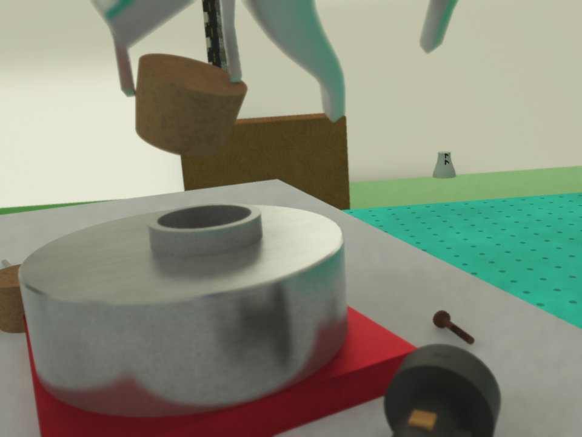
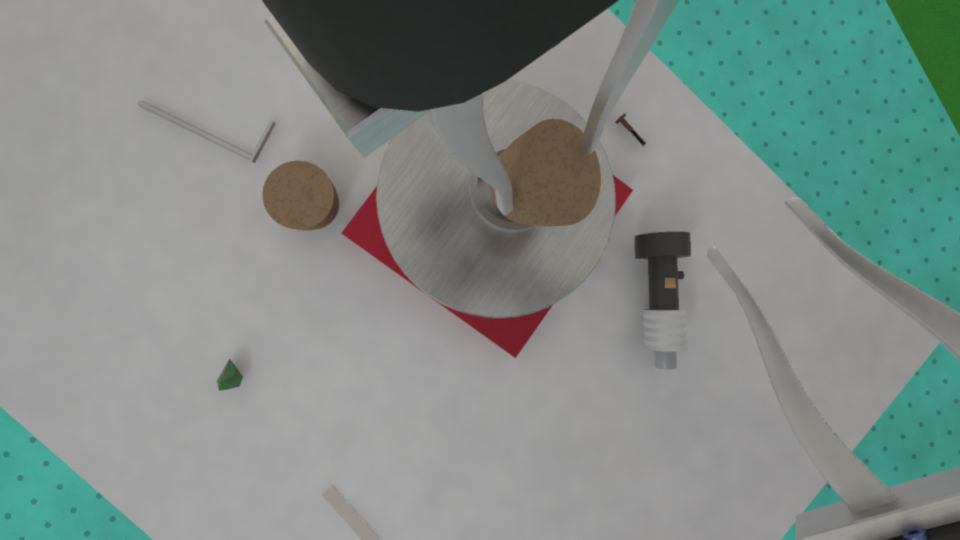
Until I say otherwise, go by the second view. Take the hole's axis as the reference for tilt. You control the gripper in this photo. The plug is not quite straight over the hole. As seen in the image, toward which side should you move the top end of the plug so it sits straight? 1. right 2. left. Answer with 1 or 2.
2
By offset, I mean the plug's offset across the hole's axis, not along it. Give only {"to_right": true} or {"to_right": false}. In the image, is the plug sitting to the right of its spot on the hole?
{"to_right": false}
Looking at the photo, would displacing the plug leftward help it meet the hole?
No
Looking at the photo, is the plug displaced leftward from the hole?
Yes
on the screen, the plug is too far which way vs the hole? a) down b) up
a
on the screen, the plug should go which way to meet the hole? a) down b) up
b
